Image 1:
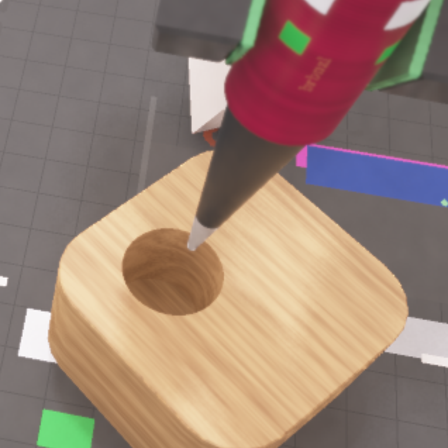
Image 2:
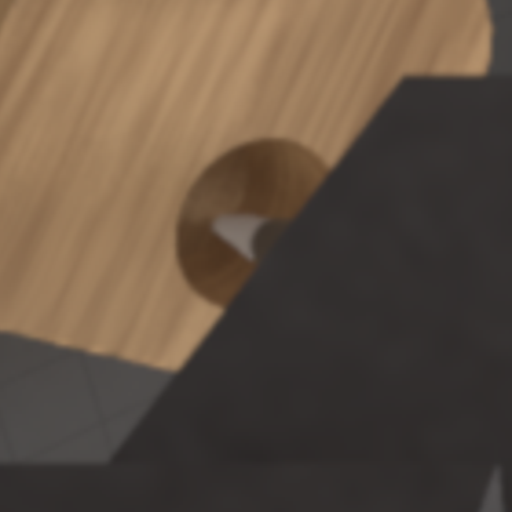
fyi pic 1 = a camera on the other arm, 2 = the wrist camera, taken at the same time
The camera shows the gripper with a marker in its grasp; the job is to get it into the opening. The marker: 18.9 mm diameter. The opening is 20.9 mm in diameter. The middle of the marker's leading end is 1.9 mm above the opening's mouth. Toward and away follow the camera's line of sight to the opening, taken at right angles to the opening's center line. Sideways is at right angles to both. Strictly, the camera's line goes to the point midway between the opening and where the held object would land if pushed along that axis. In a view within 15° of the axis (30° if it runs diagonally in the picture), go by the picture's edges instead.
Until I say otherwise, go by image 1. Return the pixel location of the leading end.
(191, 246)
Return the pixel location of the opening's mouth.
(172, 270)
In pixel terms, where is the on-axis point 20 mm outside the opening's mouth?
(196, 214)
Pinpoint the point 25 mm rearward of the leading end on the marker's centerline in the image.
(236, 173)
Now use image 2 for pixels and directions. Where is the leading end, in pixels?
(221, 224)
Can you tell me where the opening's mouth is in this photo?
(261, 225)
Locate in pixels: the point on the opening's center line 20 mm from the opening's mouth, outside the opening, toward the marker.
(362, 272)
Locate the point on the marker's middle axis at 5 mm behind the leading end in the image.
(245, 232)
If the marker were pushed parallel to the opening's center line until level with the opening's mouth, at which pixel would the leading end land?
(213, 220)
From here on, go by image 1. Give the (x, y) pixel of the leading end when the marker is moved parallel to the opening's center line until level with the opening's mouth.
(189, 251)
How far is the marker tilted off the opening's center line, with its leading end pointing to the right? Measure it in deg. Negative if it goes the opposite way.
-5
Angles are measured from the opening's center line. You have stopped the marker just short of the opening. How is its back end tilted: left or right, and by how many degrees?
Right, 5°
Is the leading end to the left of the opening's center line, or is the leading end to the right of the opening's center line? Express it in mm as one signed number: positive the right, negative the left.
1.6
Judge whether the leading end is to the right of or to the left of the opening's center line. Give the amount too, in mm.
1.6 mm right
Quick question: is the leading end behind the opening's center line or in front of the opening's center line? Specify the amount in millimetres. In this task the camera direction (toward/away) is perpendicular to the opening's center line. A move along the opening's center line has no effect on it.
5.9 mm behind
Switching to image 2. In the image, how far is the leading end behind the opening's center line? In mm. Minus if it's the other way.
-5.8
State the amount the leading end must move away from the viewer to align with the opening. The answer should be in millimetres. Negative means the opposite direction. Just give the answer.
5.8
